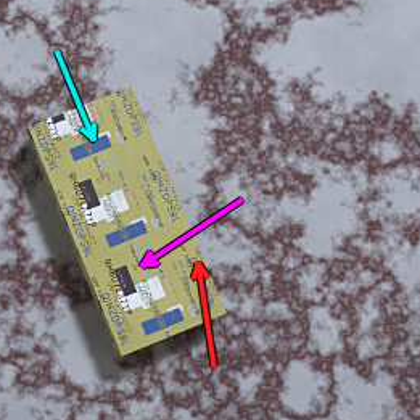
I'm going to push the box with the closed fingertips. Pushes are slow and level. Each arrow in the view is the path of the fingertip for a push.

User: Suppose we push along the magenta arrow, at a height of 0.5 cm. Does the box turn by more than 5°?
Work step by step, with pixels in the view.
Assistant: The push goes from (241, 200) to (143, 265).
In the view, it goes mostly left.
The center of mass is at (124, 223).
The push's line passes below the center of mass.
Pushing left, below the center of mass, turns it clockwise.
Answer: Yes.
